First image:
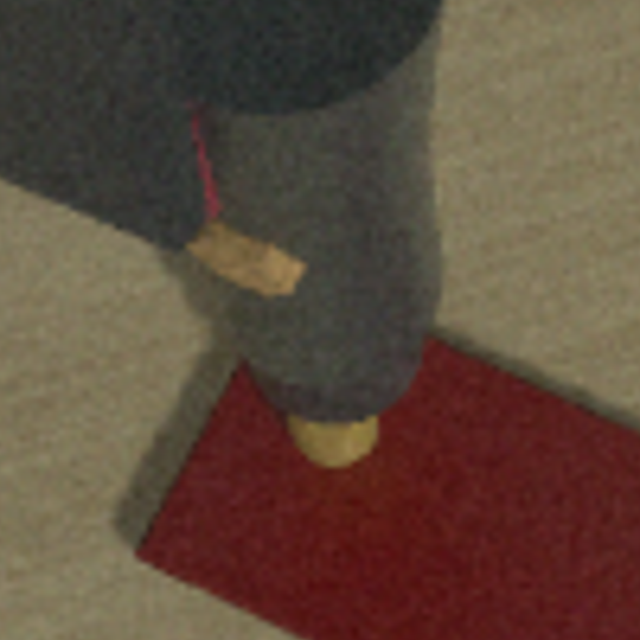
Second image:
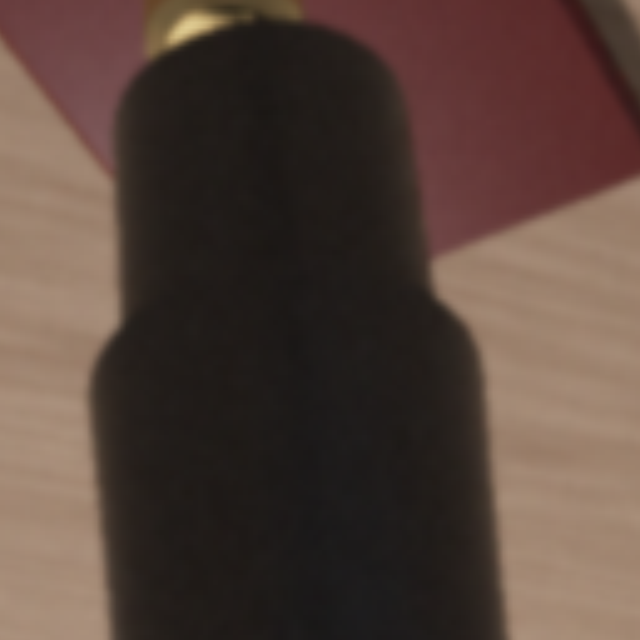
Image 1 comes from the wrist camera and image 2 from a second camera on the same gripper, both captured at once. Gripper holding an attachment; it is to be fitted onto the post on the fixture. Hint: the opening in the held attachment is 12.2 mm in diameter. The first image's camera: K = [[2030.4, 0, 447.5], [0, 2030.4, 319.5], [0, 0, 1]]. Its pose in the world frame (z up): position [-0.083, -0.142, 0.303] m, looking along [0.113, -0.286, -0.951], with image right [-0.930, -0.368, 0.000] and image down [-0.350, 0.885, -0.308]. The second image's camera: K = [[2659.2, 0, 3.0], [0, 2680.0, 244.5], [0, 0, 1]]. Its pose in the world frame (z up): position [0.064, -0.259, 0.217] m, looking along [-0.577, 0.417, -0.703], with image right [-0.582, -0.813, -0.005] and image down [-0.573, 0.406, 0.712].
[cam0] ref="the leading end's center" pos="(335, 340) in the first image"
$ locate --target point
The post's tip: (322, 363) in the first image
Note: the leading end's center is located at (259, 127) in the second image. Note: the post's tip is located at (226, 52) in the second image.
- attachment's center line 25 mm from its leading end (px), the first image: (324, 267)
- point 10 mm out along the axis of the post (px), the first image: (317, 337)
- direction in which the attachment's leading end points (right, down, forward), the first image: [-0.01, 0.30, 0.95]
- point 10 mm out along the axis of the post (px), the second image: (234, 151)
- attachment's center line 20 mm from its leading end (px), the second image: (280, 347)
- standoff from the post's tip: 7.2 mm
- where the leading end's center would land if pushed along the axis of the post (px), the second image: (253, 57)
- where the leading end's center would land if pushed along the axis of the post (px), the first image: (338, 358)
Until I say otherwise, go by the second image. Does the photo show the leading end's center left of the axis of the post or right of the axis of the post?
right
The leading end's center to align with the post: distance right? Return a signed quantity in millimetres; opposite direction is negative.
-1.8
